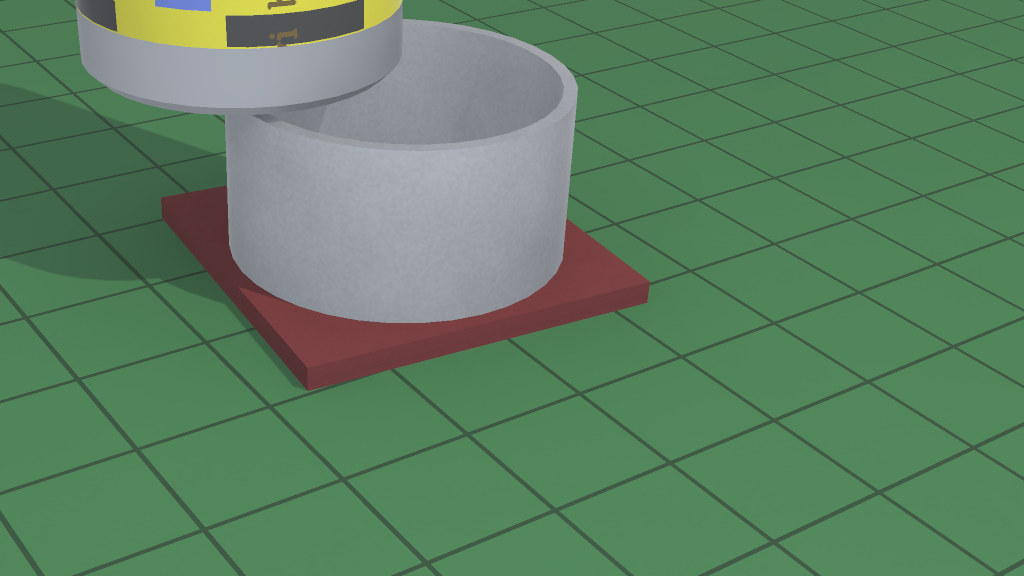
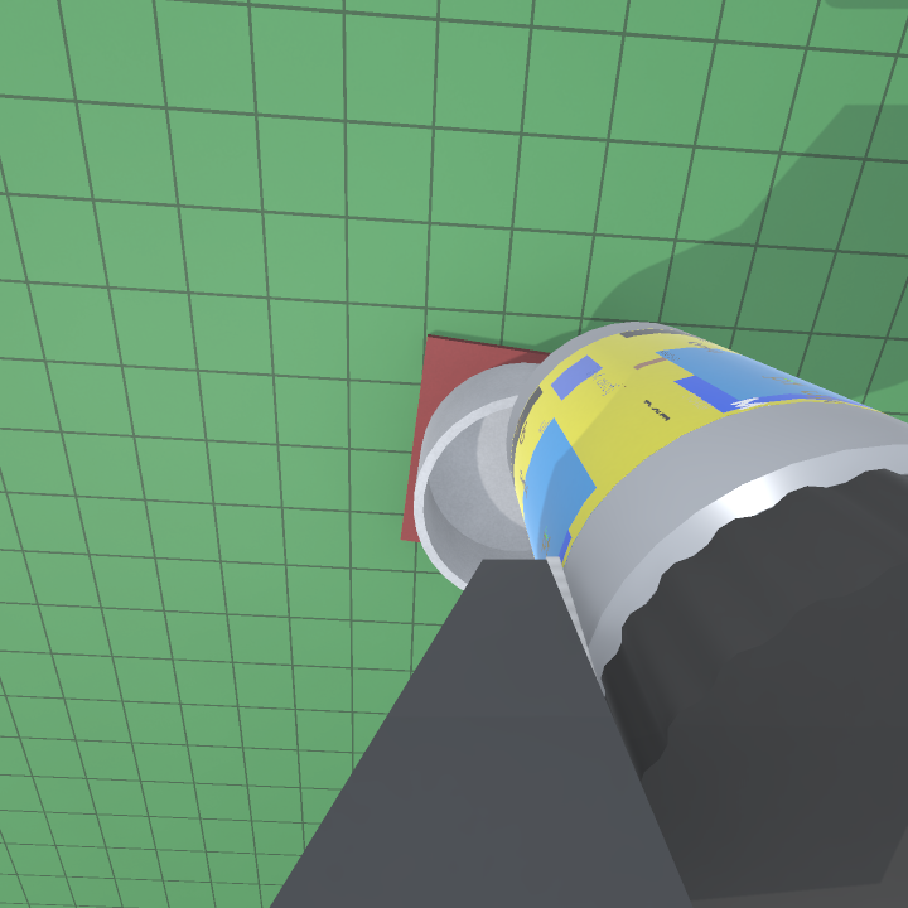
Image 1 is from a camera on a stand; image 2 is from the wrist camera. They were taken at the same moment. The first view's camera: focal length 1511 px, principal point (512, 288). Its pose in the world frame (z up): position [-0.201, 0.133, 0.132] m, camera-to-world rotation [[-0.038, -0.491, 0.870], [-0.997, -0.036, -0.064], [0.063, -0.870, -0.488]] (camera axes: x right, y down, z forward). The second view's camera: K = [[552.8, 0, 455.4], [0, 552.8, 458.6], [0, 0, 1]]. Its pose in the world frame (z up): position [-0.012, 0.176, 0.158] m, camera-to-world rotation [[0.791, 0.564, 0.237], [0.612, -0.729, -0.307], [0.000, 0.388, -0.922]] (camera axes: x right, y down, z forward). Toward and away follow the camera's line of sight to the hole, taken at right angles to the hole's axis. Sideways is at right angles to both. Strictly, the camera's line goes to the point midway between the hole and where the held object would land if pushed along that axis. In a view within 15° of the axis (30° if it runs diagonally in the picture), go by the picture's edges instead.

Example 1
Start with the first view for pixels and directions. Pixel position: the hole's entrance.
(402, 78)
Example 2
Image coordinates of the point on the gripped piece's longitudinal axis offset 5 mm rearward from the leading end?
(243, 32)
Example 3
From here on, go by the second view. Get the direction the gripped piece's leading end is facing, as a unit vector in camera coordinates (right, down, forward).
[-0.02, -0.38, 0.92]
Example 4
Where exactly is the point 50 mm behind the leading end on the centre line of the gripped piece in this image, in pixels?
(717, 549)
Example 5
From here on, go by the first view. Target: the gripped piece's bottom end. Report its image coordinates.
(244, 60)
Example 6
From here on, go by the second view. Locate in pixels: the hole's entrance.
(533, 509)
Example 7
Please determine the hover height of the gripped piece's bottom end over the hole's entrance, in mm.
0.8 mm
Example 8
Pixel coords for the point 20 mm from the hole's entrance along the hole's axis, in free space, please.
(545, 553)
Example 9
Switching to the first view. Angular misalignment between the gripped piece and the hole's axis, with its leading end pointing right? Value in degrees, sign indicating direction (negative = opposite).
1.2
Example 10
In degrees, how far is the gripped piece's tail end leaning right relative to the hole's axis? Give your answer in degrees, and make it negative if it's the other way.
-1.2
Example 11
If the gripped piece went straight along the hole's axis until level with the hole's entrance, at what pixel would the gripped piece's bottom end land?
(244, 64)
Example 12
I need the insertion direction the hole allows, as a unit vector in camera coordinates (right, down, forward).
[-0.06, 0.87, 0.49]
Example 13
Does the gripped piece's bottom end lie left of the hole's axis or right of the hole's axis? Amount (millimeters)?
left, 27.0 mm
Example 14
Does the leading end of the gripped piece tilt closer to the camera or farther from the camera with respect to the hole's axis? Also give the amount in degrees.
closer, 0.9°
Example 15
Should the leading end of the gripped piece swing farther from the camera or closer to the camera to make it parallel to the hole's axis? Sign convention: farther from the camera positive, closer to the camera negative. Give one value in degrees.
0.9
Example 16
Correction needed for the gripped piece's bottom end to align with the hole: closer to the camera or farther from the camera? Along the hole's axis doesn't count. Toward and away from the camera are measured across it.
closer
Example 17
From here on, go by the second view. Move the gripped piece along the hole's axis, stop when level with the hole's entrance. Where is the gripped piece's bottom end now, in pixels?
(618, 435)
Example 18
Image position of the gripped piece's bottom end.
(619, 437)
